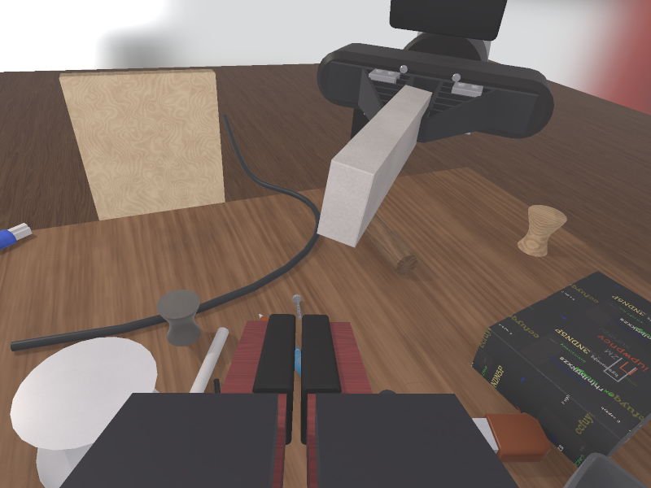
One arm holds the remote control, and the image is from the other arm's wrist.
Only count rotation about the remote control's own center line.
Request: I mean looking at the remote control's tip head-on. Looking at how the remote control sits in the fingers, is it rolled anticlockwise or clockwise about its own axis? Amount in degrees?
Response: 5.9° clockwise
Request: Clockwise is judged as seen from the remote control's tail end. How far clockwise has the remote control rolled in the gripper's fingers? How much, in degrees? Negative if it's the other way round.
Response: -5.9
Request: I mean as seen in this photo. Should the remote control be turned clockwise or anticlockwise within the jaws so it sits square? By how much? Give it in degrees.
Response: 5.9° anticlockwise
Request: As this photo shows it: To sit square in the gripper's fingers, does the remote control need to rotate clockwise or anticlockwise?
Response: Anticlockwise
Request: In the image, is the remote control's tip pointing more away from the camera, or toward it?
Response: Toward
